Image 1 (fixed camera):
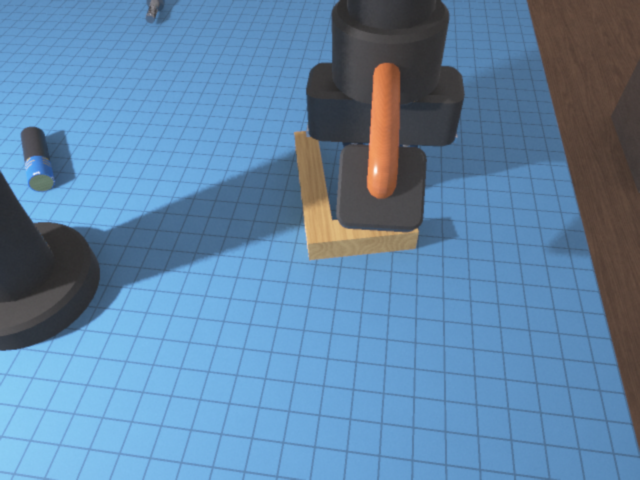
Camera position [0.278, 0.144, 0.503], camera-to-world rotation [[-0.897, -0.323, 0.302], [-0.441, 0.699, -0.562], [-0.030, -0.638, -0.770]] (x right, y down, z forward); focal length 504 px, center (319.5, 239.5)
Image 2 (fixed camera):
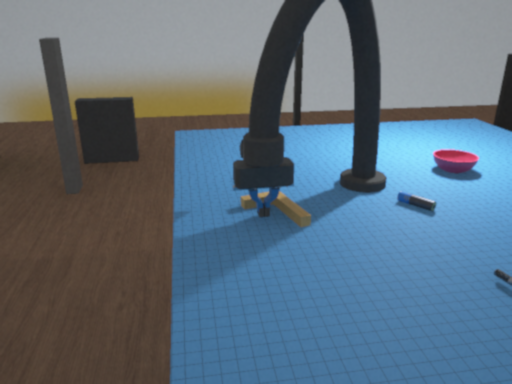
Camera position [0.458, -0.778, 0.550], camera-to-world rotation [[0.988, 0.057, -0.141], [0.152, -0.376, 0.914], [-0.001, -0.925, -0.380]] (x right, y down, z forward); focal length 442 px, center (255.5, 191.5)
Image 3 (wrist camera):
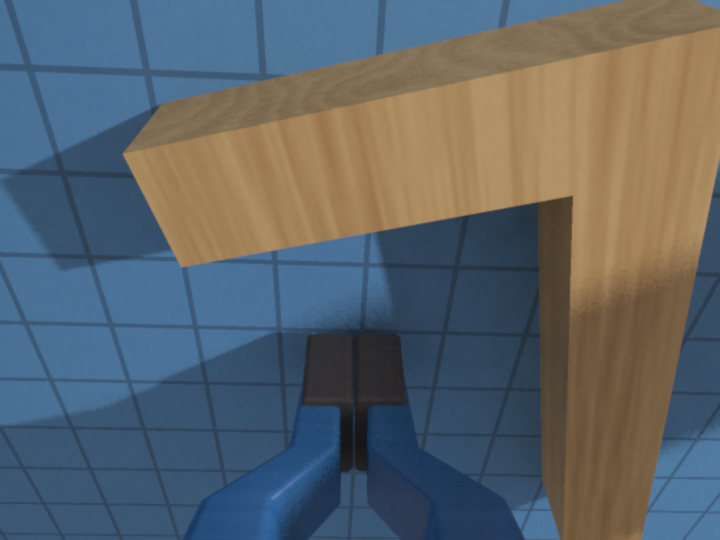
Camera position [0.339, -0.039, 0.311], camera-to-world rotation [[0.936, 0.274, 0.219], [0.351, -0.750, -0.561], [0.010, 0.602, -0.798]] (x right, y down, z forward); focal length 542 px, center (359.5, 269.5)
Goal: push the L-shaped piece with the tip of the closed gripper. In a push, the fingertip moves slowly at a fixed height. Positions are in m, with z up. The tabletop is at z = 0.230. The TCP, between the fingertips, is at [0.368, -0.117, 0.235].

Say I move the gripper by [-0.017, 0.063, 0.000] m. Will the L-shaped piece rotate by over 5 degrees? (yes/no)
yes

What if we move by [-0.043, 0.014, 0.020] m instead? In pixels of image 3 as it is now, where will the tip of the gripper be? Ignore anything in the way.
[104, 339]
